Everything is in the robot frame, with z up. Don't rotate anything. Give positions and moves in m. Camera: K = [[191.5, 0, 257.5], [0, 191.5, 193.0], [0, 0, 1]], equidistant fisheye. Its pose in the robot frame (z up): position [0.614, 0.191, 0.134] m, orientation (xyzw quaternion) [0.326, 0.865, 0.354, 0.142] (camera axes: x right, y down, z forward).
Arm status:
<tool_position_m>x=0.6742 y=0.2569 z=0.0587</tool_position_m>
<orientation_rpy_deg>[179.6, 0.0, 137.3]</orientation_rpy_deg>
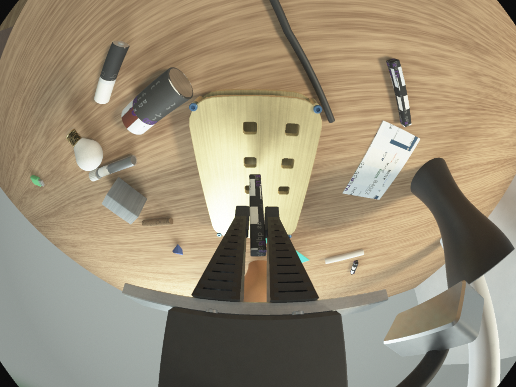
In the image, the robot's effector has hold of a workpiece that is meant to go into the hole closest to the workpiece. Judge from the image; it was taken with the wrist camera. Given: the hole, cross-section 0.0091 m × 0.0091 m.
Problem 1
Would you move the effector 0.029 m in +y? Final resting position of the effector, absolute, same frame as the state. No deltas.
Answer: x=0.6742 y=0.2859 z=0.0587
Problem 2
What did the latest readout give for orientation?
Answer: [179.6, 0.0, 137.3]
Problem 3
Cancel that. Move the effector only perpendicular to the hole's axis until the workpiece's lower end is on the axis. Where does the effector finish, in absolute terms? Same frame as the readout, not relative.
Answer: x=0.6729 y=0.2498 z=0.0587
